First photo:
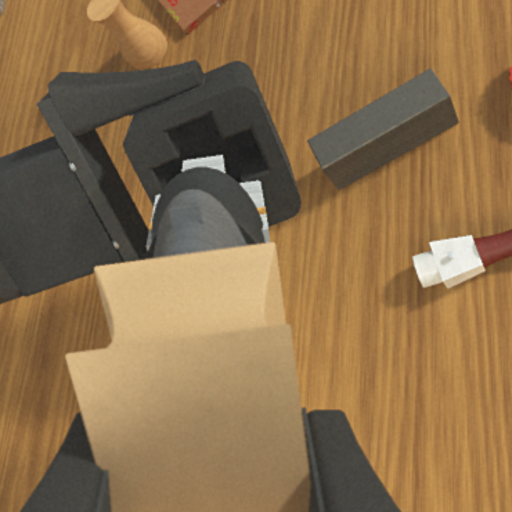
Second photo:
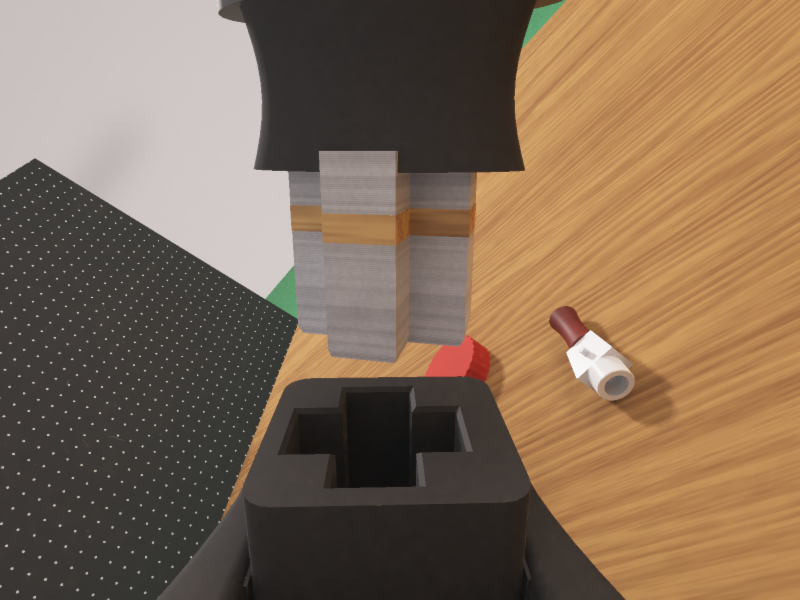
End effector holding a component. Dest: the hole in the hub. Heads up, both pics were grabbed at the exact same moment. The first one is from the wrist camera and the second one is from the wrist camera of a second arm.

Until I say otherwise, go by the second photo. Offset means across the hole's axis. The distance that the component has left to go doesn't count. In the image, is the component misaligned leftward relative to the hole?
No
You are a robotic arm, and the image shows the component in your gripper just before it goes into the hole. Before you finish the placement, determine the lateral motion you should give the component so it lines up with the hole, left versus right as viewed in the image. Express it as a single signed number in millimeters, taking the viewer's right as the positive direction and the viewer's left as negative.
-2.2 mm
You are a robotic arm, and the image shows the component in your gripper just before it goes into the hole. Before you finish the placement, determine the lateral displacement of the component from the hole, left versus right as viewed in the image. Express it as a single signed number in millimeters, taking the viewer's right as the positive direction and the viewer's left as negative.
+2.2 mm
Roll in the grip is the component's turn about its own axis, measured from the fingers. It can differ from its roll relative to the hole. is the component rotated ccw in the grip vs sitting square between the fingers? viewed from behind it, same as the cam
yes
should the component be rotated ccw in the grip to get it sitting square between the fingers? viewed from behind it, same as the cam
no
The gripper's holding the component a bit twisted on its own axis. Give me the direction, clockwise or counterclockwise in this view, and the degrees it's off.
Counterclockwise, 9°
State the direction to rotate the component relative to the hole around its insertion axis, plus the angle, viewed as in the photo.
counterclockwise, 15°
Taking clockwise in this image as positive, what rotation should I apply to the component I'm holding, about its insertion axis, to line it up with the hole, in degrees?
-15°
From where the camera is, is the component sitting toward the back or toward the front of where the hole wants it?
front
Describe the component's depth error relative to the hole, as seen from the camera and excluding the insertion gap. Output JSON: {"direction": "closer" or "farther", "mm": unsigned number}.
{"direction": "closer", "mm": 0.7}
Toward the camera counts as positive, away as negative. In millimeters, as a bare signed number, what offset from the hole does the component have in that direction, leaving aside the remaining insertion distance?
0.7
